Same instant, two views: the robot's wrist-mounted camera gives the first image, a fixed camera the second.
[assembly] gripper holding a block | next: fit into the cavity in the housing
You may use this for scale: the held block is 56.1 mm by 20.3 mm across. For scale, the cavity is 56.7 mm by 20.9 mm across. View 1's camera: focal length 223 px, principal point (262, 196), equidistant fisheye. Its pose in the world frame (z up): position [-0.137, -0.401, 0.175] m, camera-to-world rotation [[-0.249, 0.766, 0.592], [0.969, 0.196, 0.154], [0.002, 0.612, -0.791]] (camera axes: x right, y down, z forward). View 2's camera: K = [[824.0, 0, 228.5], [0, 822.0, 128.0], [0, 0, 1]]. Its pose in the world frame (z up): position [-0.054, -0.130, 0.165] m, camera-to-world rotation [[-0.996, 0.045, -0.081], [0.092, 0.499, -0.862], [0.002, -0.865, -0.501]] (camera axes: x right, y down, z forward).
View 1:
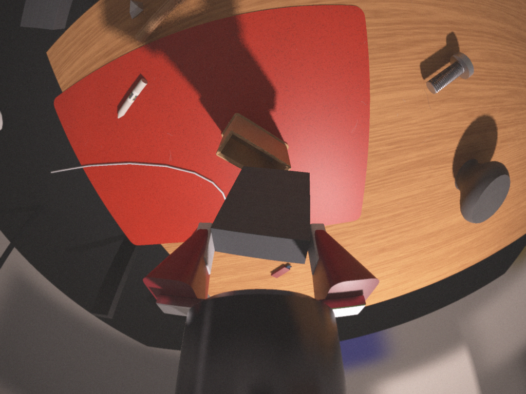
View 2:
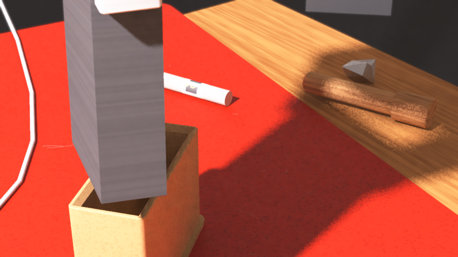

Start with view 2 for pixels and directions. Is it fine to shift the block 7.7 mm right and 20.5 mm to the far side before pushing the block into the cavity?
No. Tilt the block's tail end 10° to the near side, pivoting on its leading end. Turn it 34° clockwise, as seen from its tail end. Then make that move, and guide it straight in.

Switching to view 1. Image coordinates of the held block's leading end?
(275, 179)

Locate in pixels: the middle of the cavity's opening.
(254, 160)

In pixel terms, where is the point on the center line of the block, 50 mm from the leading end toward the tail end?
(266, 215)

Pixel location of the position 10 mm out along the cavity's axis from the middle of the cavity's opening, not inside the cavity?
(253, 166)

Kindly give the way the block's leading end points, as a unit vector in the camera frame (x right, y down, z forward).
[0.17, -0.55, 0.82]

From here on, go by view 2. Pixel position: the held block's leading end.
(115, 166)

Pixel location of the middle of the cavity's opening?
(138, 163)

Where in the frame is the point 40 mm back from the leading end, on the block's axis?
(110, 50)

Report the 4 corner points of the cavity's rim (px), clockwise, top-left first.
(138, 122), (188, 129), (137, 212), (79, 202)

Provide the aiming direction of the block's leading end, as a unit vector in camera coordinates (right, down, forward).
[0.00, 0.94, 0.34]

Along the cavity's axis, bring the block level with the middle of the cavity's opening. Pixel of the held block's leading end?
(118, 197)

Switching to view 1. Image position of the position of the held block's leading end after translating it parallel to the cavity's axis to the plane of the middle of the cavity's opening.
(274, 172)

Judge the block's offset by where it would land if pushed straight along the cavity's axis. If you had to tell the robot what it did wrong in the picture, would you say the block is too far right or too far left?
I'd say it's too far right.
